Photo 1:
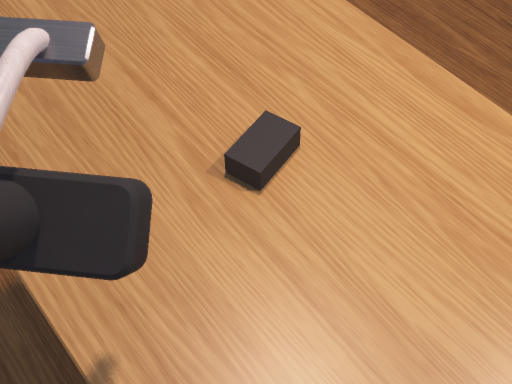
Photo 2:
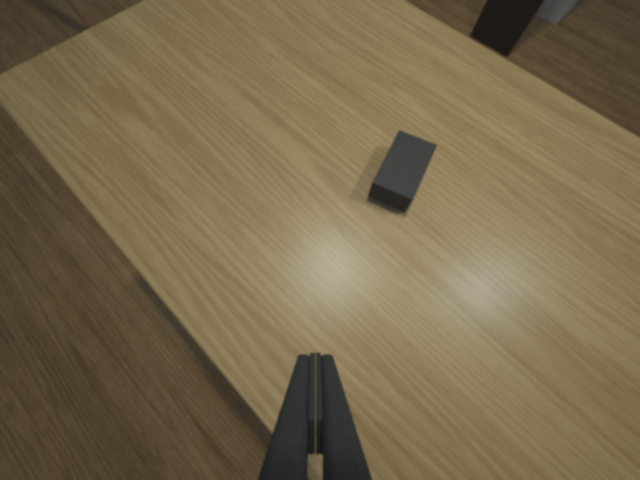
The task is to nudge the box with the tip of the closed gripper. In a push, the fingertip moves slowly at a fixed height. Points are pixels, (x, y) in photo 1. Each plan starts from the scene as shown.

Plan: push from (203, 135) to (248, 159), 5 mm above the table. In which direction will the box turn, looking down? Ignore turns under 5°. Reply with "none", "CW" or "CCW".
CCW

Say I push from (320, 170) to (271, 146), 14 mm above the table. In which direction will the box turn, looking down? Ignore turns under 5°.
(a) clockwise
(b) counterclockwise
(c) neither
b

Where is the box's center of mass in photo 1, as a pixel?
(263, 149)

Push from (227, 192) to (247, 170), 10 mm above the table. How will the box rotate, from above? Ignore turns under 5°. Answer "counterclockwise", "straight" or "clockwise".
straight

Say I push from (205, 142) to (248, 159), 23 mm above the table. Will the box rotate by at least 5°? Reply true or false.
true

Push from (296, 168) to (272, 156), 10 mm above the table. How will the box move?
It slides along with almost no turn.
